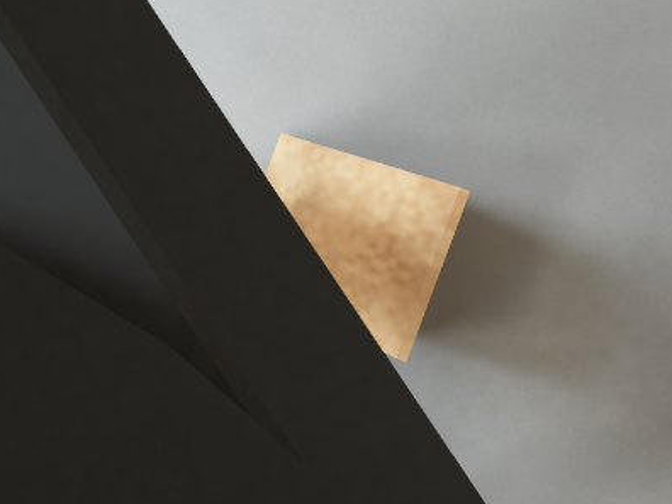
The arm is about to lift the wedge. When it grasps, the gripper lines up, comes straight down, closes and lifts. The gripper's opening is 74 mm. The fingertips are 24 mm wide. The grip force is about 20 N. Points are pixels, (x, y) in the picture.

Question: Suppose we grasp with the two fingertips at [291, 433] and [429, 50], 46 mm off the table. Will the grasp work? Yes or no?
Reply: No
